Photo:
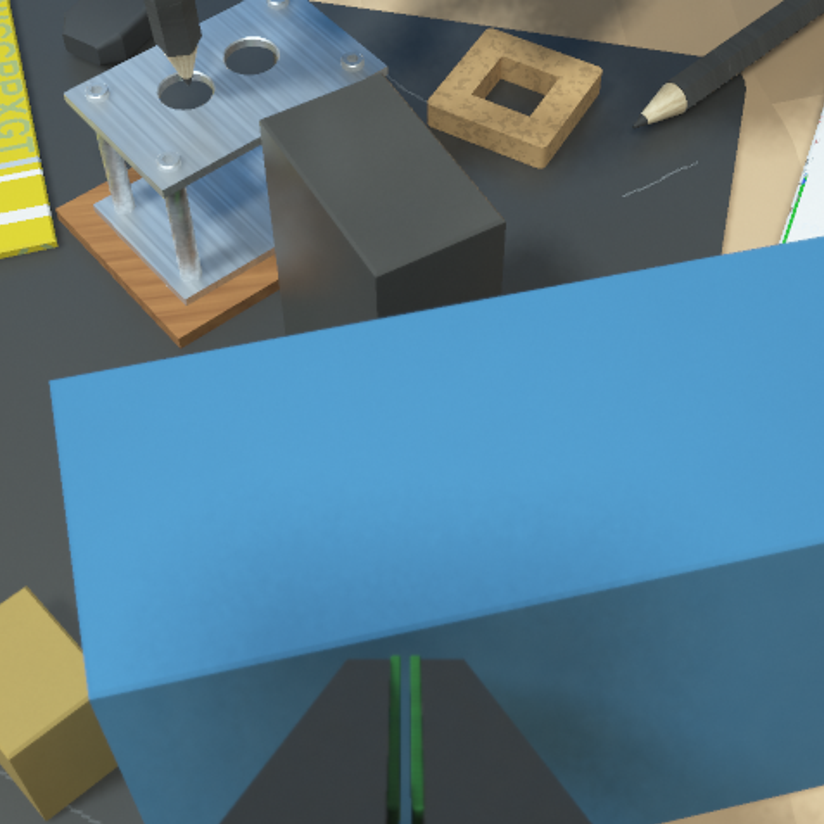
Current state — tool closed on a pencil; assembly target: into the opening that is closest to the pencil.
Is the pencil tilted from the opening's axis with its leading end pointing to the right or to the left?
Right

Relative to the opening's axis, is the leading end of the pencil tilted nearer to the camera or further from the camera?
Further

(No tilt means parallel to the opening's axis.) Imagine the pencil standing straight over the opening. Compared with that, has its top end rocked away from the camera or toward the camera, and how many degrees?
Toward the camera, 13 degrees.
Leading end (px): [188, 83]
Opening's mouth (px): [185, 90]
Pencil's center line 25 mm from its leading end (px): [171, 7]
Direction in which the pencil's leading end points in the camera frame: [0.00, 0.35, 0.94]
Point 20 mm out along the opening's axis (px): [172, 14]
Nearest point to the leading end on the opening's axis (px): [184, 81]
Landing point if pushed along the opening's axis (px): [190, 92]
